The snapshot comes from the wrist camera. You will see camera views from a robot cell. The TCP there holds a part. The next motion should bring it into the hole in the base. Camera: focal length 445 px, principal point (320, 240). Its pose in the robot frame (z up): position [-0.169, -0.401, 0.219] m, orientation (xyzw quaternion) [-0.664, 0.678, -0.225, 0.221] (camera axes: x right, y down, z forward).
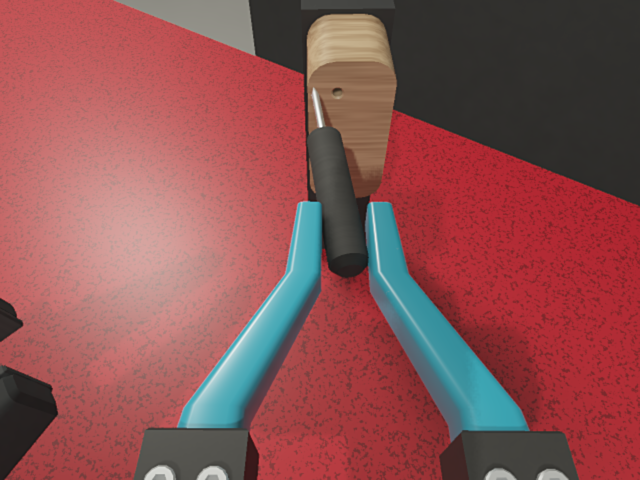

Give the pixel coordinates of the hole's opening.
(337, 93)
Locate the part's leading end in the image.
(313, 87)
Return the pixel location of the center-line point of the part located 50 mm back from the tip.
(338, 210)
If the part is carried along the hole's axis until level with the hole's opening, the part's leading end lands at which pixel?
(313, 84)
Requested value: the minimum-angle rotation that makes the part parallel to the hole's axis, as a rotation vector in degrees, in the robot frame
[0, 3, -7]
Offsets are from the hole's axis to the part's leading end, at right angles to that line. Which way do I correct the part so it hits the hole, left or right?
right
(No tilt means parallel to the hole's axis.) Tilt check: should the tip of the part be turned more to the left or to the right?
right
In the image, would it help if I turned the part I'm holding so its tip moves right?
Yes
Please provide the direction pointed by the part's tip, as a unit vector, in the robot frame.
[0.99, 0.11, 0.06]
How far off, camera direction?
4 mm too close to the camera.
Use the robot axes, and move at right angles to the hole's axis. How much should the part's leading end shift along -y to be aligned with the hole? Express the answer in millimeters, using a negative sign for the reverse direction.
8
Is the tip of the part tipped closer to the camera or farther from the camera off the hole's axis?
closer
